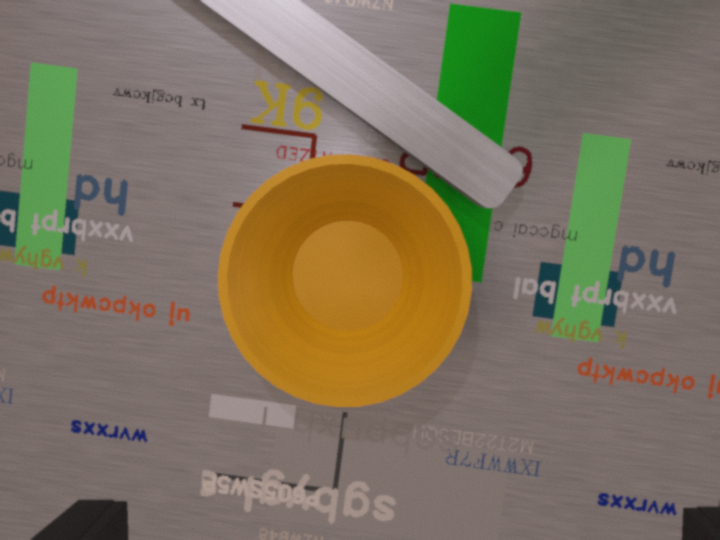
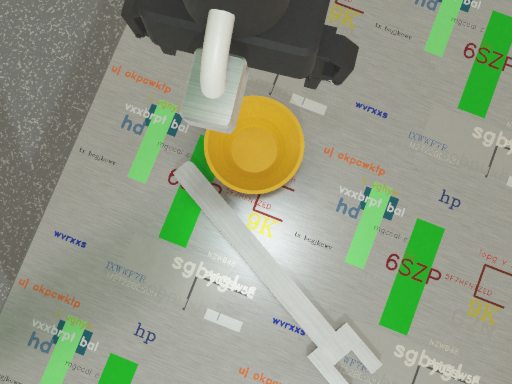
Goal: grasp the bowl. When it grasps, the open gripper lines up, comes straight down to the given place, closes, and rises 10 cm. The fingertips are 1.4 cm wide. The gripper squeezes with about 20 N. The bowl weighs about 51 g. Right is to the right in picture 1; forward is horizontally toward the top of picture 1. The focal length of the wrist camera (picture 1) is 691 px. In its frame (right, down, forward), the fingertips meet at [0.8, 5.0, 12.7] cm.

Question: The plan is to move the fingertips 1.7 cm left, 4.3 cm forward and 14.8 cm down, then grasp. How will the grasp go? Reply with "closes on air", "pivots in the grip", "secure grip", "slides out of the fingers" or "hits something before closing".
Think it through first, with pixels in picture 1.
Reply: Open fingertips: [219, 252] and [476, 252]
Their height above the table: 1.4 cm
Way in: clear.
The fingers overlap it by 1.6 cm from their tips.
Width at the pads: 9.3 cm
Once gripped, the pads press on it about 10° from head-on.
Weight: about 51 g
Center of mass: [346, 278], 1.0 cm horizontally from the middle of where it's gripped
The pads can hold that.
Answer: secure grip

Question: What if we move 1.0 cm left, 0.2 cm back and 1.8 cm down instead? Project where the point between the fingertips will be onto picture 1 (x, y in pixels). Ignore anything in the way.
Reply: [351, 507]

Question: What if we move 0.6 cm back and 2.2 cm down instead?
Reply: [398, 520]

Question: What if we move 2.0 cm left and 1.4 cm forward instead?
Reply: [290, 464]
